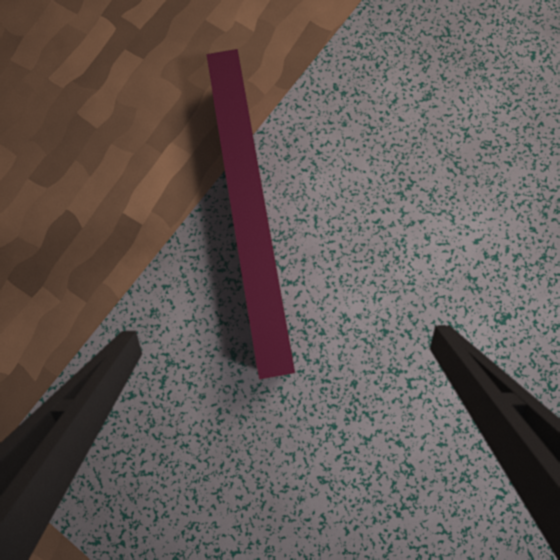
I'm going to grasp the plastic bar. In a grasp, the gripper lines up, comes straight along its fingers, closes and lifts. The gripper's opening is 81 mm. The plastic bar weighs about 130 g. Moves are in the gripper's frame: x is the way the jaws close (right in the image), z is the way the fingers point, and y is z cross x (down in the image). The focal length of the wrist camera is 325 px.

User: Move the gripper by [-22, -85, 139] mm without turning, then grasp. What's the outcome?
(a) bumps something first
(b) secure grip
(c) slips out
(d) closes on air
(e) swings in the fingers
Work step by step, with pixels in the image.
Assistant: Open fingertips: [163, 57] and [313, 52]
Their height above the table: 65 mm
Way in: clear.
Between the pads: nothing. They close 39 mm short of it.
Answer: d

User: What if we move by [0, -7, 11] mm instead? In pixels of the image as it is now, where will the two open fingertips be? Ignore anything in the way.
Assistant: [148, 301] and [421, 296]
